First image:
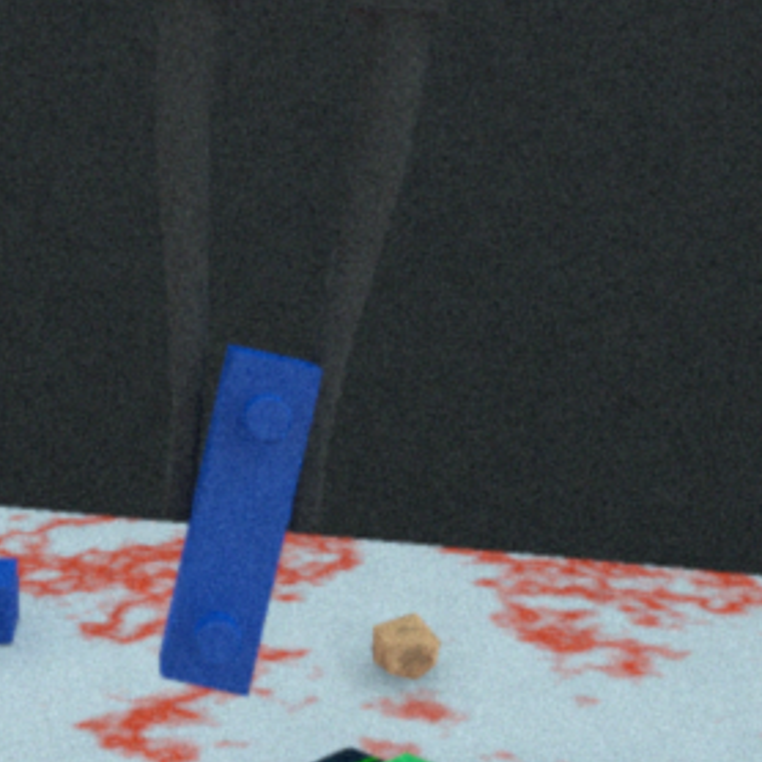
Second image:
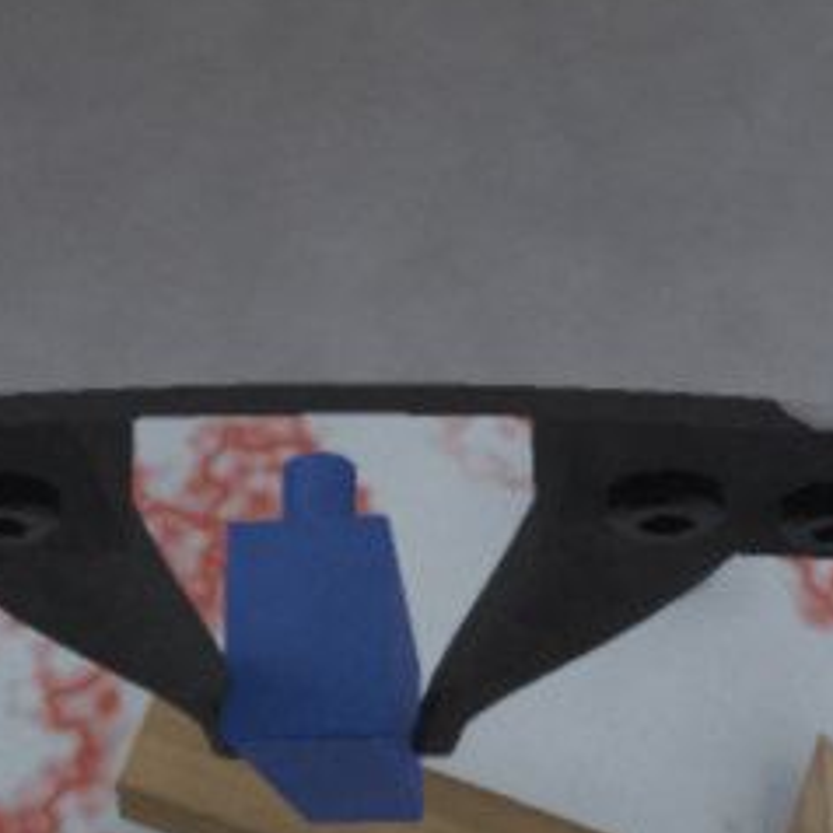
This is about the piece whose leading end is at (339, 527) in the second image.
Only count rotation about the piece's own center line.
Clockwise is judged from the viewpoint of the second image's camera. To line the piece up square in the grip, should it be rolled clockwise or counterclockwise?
Clockwise
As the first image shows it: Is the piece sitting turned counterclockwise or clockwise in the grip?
Clockwise
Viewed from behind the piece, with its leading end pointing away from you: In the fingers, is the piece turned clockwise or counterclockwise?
Counterclockwise
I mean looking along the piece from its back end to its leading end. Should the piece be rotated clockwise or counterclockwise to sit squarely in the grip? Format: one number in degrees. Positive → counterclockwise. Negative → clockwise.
-7
